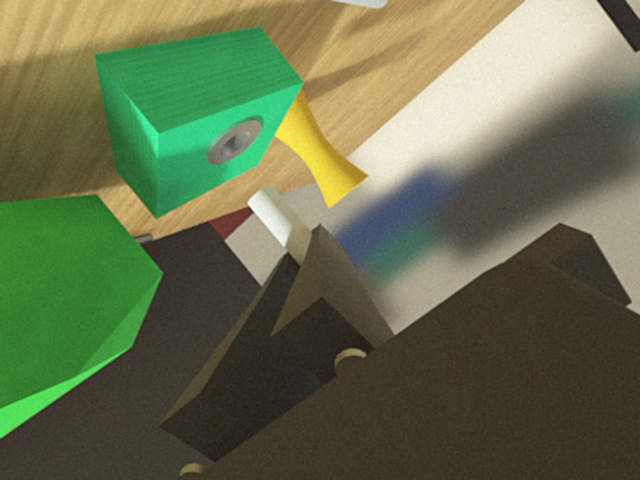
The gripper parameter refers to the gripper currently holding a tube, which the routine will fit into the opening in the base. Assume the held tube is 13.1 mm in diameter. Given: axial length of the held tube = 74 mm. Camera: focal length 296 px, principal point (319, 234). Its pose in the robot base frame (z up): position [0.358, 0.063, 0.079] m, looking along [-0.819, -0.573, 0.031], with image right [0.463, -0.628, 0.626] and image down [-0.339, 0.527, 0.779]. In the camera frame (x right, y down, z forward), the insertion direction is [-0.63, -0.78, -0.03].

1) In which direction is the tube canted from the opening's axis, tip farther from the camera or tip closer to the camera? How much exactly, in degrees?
farther, 2°
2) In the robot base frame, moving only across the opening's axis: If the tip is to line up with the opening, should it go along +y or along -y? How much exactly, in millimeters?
-y, 4 mm
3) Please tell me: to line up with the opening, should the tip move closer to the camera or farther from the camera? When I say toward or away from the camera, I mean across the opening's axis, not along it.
closer
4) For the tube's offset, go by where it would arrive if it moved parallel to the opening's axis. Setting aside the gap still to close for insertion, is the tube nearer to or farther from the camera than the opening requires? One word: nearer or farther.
farther
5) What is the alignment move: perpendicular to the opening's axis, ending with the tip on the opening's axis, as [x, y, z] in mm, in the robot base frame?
[4.3, -3.6, 0.0]
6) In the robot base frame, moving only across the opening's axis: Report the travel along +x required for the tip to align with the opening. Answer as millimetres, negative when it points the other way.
4
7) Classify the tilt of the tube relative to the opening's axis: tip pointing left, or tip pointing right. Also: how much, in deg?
left, 1°
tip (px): (260, 194)
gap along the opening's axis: 23 mm
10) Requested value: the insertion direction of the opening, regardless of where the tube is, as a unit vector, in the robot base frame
[0.00, 0.00, -1.00]
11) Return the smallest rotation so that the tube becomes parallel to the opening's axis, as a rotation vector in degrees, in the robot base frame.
[0, -3, 0]
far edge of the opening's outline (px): (239, 149)
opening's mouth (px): (235, 143)
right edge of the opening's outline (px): (249, 133)
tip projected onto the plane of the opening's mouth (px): (226, 152)
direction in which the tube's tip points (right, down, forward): [-0.65, -0.76, 0.01]
